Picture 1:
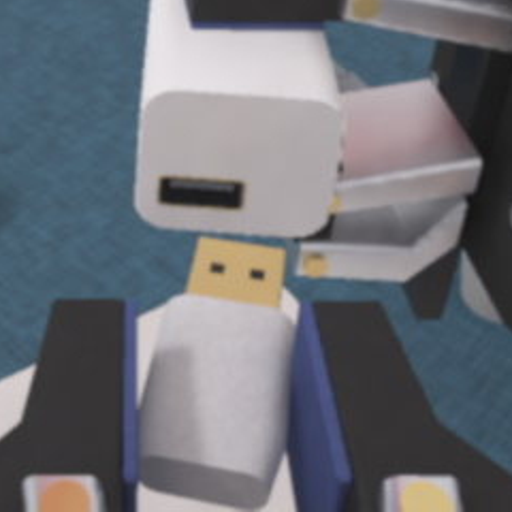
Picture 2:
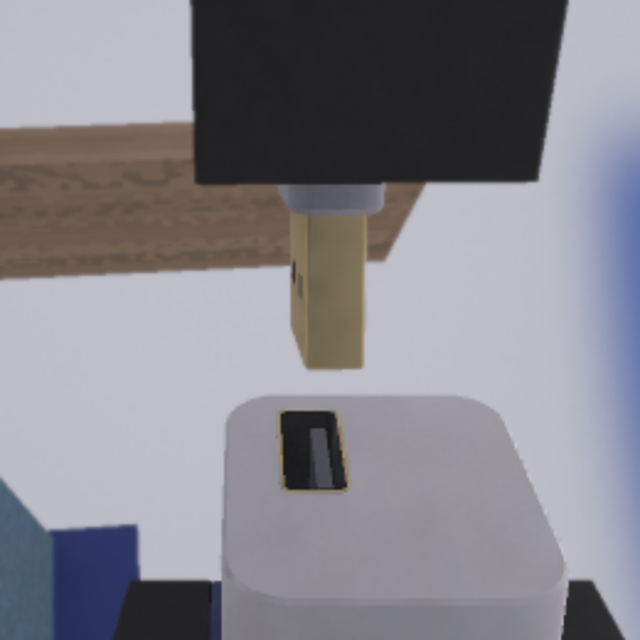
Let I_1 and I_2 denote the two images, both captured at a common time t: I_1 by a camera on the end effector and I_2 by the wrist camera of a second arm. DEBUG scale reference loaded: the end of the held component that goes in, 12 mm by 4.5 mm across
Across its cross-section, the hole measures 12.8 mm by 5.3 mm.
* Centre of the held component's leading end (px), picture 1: [241, 254]
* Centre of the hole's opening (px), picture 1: [201, 192]
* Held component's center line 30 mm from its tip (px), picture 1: [207, 444]
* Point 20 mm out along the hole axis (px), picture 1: [202, 291]
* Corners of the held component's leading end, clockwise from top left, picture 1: [199, 235], [286, 248], [284, 273], [198, 259]
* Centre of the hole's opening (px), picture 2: [311, 448]
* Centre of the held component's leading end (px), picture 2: [324, 346]
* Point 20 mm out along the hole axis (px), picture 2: [316, 240]
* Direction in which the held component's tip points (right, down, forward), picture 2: [0.00, 0.98, 0.18]
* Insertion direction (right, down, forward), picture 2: [0.00, 0.94, 0.34]
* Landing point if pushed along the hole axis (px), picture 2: [320, 484]
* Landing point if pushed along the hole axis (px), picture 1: [237, 193]
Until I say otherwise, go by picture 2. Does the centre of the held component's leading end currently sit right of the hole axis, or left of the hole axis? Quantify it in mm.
Right, 0.9 mm
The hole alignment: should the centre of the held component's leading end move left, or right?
Left
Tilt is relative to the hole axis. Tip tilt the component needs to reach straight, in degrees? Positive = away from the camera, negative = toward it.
+9.7°
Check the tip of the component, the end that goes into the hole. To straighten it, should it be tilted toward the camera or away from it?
Away from it
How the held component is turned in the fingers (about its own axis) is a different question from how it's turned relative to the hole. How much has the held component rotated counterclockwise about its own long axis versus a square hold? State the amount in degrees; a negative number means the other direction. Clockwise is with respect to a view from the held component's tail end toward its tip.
+1.6
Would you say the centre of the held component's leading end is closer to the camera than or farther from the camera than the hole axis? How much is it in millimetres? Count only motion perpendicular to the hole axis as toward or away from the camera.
Closer, 5.5 mm
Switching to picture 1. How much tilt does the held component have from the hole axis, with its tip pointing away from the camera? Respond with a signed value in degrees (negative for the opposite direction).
+0.9
